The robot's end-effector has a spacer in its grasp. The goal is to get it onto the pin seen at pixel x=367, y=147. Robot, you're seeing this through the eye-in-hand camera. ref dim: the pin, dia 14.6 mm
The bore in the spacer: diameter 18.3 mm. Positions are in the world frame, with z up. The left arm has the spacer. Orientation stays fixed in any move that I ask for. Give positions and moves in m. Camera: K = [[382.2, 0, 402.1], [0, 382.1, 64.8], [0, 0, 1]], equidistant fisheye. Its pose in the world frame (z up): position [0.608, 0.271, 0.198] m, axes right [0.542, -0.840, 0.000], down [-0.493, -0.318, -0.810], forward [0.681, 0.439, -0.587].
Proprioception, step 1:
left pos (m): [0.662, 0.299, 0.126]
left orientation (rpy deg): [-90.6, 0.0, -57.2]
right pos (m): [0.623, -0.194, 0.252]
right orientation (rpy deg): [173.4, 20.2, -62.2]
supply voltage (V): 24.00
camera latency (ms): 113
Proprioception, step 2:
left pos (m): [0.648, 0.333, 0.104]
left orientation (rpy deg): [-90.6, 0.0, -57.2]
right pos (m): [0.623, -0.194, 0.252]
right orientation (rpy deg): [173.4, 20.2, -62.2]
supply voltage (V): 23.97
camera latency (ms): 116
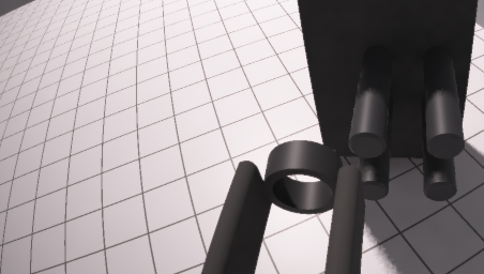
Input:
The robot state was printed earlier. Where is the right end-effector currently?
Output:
[0.623, -0.194, 0.252]
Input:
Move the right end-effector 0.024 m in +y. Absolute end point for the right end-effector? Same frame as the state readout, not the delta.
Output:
[0.623, -0.170, 0.252]
